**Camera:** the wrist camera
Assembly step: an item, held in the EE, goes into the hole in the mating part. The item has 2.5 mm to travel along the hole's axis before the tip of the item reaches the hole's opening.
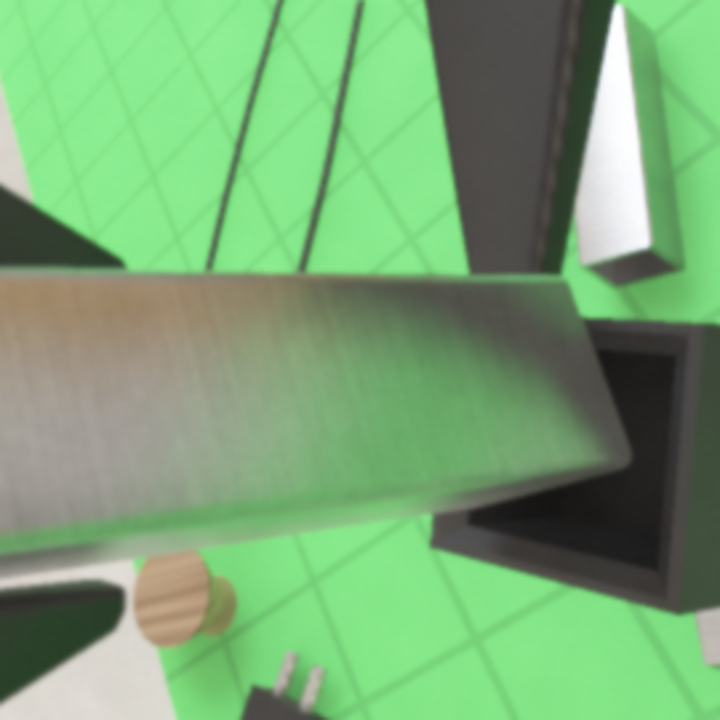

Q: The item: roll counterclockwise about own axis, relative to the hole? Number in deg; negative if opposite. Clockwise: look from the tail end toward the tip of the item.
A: 24
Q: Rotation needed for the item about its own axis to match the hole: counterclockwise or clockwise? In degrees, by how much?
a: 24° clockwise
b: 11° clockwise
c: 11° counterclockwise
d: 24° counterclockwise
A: a
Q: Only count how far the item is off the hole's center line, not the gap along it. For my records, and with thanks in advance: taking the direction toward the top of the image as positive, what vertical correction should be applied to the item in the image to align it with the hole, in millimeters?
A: -5.5 mm
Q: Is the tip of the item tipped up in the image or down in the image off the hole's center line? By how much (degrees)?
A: 2° up
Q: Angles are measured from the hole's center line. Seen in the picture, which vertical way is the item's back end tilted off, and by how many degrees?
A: Down, 2°
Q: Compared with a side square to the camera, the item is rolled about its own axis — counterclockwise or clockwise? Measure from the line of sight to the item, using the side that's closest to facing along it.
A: counterclockwise
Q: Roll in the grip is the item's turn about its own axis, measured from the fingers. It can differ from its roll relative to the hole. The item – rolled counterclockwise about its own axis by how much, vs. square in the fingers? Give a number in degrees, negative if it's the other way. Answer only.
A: 20
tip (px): [511, 396]
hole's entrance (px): [551, 447]
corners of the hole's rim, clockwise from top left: [469, 339], [664, 354], [646, 573], [455, 526]
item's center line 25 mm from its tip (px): [344, 408]
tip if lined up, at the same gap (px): [536, 448]
